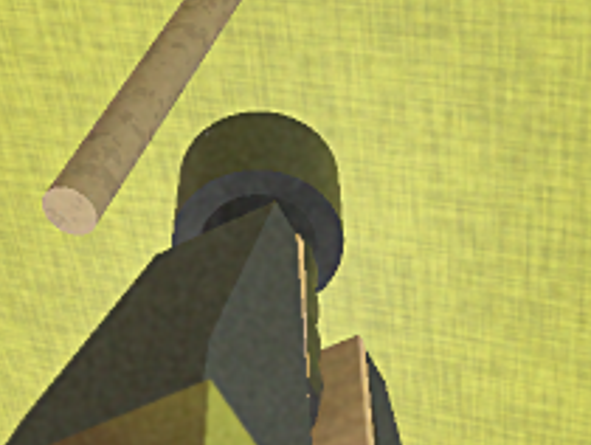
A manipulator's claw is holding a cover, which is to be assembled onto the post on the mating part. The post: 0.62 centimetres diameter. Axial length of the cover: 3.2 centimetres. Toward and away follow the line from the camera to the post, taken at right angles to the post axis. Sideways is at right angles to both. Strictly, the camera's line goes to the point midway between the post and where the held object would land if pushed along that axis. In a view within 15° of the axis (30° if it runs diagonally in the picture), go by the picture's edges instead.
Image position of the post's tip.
[69, 211]
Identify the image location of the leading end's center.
[259, 180]
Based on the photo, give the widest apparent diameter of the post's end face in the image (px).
60 px
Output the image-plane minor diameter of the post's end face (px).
41 px
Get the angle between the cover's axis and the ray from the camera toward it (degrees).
31°
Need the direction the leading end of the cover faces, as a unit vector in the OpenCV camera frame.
[0.00, -0.55, 0.83]
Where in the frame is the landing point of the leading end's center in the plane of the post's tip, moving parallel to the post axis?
[270, 159]
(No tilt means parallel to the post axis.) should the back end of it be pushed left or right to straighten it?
left
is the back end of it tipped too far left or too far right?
right
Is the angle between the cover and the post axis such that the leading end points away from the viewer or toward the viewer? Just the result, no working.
away
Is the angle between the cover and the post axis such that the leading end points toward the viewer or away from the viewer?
away
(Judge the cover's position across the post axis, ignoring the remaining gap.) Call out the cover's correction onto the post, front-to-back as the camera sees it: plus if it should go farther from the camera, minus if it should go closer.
+20 mm
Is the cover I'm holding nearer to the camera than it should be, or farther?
It's nearer than it should be.
